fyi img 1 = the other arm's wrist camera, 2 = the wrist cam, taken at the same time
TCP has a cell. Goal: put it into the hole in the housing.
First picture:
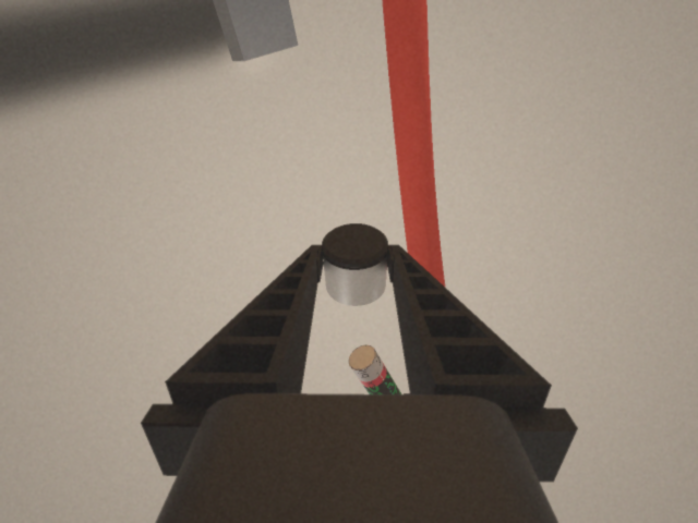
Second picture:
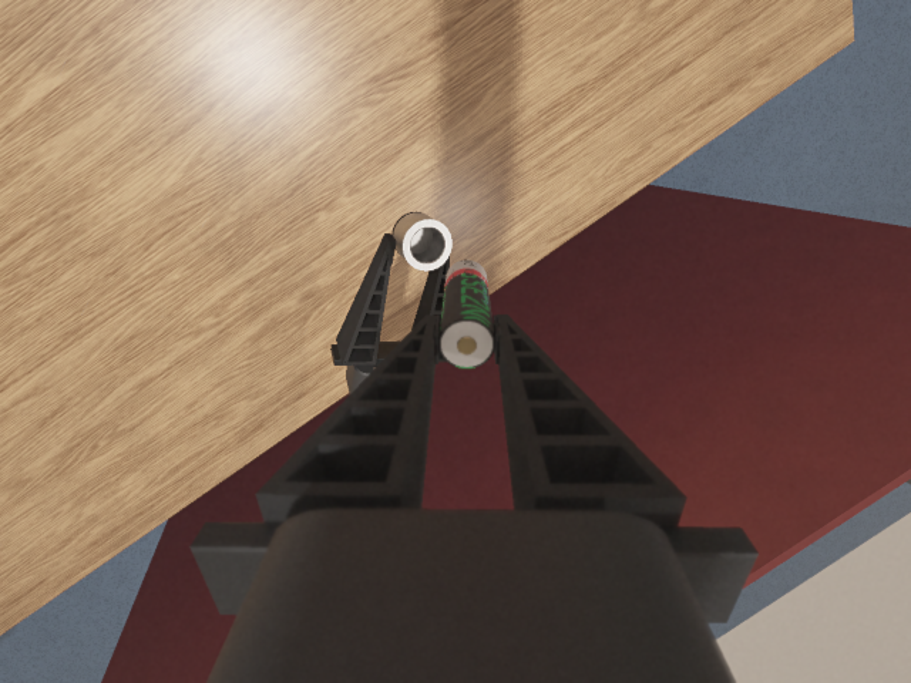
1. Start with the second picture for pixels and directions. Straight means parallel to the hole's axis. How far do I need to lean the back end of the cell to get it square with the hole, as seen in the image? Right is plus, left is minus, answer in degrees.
23.2°

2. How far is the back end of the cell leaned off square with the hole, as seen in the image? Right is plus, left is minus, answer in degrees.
-23.2°

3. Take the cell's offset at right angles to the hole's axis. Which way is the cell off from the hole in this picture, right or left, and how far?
Left, 3.1 mm
